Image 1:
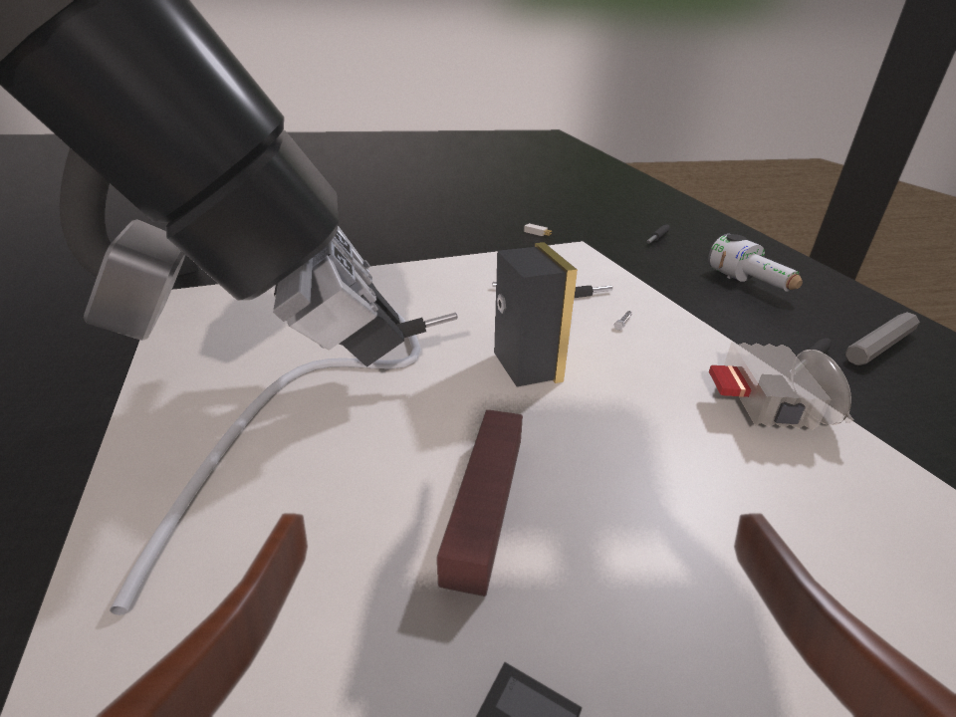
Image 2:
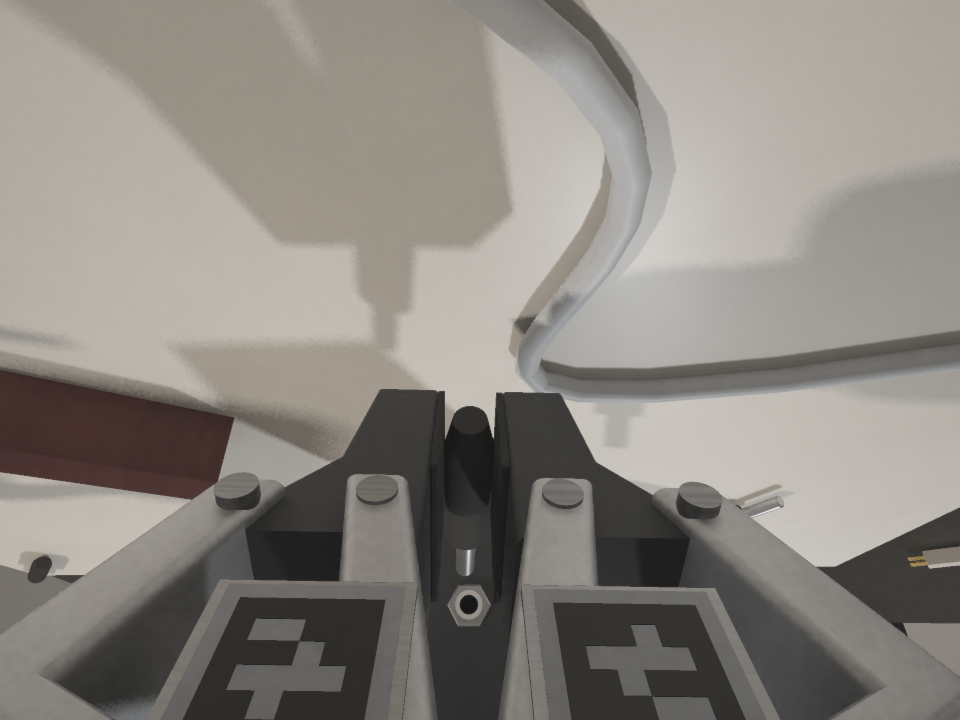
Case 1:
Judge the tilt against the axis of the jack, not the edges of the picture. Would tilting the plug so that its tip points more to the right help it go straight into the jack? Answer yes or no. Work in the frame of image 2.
yes
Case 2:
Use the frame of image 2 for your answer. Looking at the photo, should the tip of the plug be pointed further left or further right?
It should be pointed further right.
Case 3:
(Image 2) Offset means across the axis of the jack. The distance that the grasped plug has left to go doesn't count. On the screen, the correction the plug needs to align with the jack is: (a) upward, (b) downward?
(b) downward
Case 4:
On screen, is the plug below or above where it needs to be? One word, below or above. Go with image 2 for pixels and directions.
above
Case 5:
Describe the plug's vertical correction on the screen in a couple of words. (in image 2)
Move it down
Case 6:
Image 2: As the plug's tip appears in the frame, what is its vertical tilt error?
Tip tilted down
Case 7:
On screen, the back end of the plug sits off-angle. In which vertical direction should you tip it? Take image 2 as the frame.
Down
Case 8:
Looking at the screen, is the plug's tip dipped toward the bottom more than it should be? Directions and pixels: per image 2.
Yes
